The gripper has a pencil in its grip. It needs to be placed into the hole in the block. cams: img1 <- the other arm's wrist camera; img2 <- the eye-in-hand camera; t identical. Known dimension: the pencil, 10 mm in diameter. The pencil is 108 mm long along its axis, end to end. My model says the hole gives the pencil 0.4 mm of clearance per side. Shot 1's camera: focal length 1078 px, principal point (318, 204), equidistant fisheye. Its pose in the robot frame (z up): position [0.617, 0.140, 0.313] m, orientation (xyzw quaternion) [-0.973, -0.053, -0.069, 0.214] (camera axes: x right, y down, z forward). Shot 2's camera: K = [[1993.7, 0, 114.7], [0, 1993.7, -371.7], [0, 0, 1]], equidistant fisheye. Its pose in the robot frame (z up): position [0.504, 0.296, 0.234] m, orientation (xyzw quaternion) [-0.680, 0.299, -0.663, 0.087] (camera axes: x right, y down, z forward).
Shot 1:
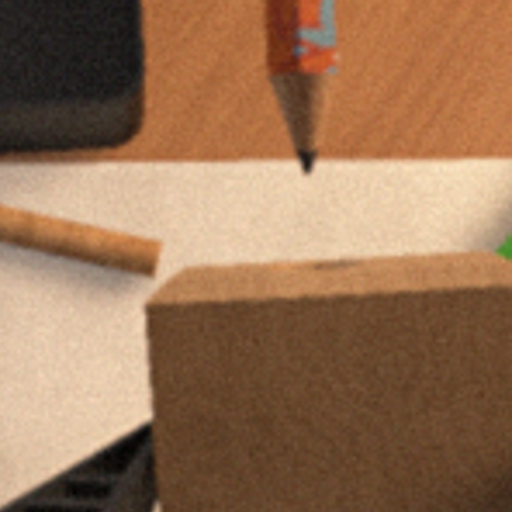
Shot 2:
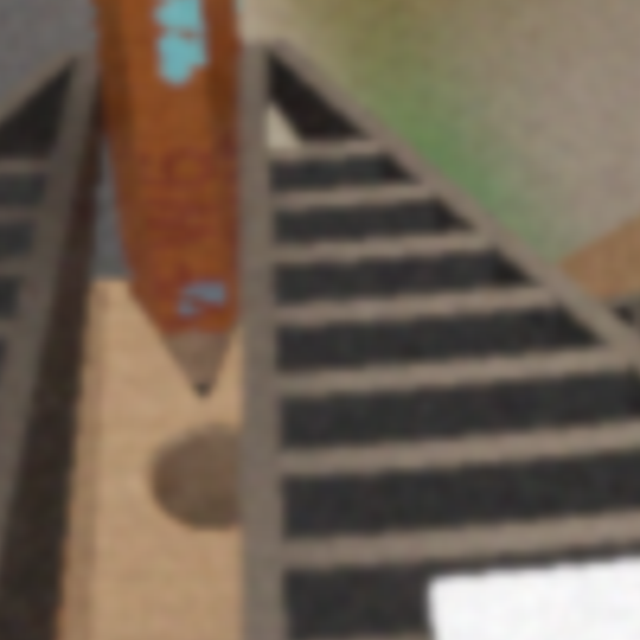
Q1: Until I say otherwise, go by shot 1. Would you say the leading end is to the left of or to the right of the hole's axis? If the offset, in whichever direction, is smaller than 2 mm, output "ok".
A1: ok
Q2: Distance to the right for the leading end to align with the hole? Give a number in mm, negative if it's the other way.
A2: 0.3
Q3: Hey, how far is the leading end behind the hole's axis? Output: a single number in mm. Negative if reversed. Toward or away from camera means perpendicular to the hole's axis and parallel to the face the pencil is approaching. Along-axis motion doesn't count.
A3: 0.1
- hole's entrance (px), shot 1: (314, 265)
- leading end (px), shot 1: (307, 175)
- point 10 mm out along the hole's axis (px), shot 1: (310, 186)
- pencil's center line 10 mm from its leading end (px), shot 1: (303, 95)
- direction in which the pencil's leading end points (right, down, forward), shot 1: [0.05, 1.00, 0.03]
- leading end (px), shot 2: (204, 395)
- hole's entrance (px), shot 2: (213, 477)
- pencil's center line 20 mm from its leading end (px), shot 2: (186, 223)
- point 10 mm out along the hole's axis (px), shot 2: (205, 403)
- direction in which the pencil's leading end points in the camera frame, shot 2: [0.09, 0.88, 0.47]
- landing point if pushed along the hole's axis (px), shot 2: (212, 479)
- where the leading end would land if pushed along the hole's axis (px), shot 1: (312, 265)
